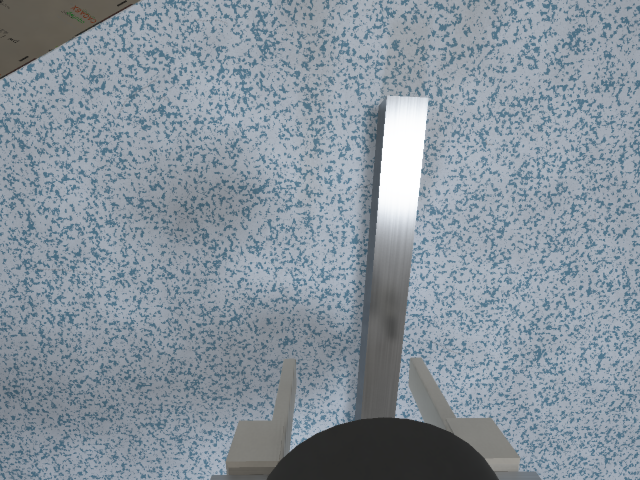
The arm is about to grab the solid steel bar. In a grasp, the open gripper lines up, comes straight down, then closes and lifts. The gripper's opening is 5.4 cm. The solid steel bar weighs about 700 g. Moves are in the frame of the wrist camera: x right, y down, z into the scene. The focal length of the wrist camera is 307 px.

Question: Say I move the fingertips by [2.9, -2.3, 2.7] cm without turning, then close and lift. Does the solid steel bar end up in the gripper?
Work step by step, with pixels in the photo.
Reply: Open fingertips: [350, 312] and [445, 311]
Their height above the table: 1.3 cm
Way in: clear.
The fingers overlap it by 0.8 cm from their tips.
Width at the pads: 1.9 cm
Once gripped, the pads press on it head-on.
Weight: about 700 g
Center of mass: [383, 307], 0.2 cm horizontally from the middle of where it's gripped
The pads can hold that.
Answer: Yes.
